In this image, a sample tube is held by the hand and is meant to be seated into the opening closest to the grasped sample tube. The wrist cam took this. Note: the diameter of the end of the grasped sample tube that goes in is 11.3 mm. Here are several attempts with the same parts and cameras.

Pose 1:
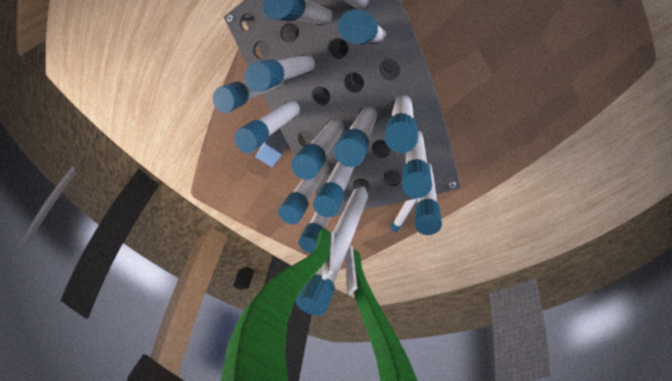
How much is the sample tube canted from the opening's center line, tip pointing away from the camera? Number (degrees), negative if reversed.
2

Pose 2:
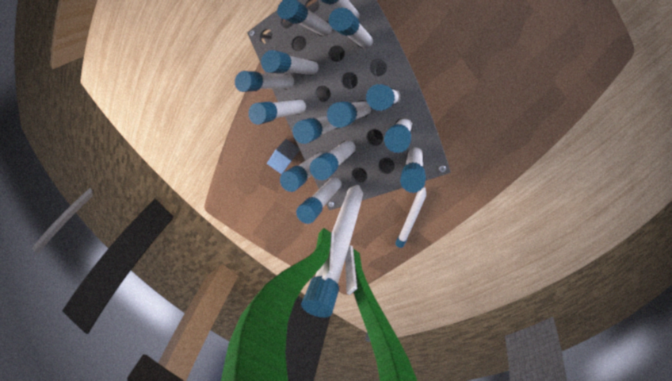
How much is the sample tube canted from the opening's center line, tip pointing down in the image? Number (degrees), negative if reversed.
-9

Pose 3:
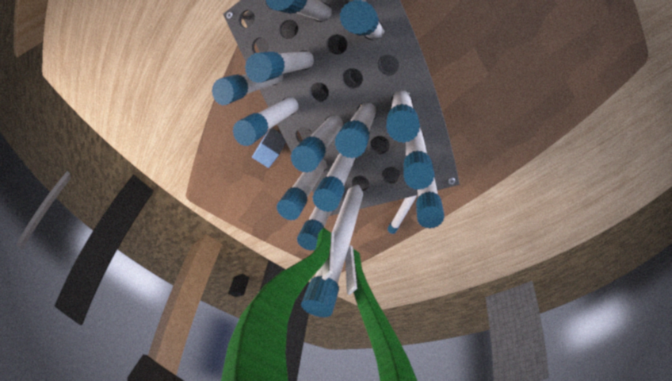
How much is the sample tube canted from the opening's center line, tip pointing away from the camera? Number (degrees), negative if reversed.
0

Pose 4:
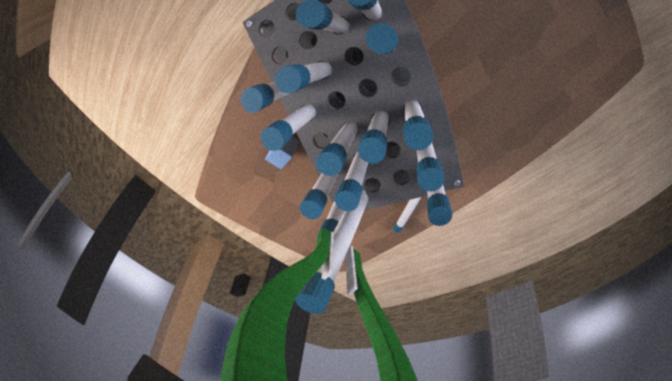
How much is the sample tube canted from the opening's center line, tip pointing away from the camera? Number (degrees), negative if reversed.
3

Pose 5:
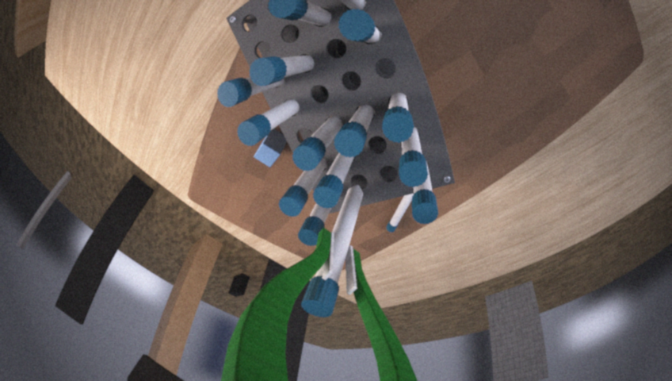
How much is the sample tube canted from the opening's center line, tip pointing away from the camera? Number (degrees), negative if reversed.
0

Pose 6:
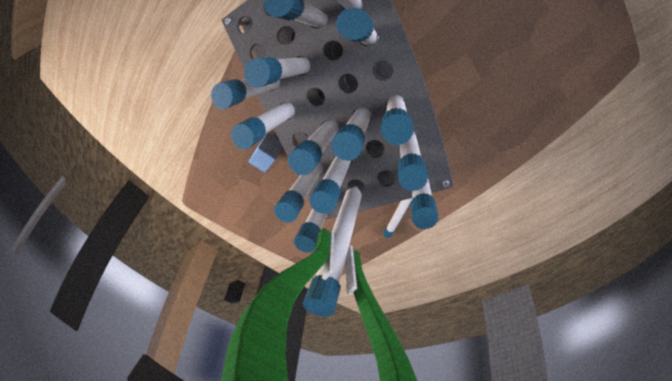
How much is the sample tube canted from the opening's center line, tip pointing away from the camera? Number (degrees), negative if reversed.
0

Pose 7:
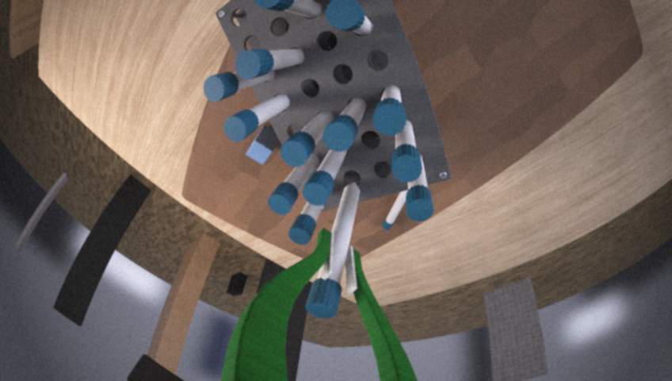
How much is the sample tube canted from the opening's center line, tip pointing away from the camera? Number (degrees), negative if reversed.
-1

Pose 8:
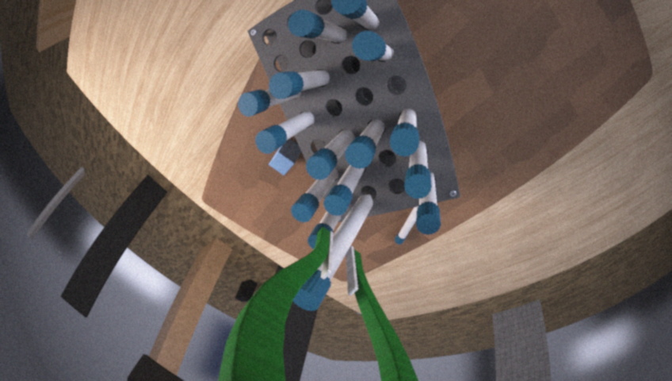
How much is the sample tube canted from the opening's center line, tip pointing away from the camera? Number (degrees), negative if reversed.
2
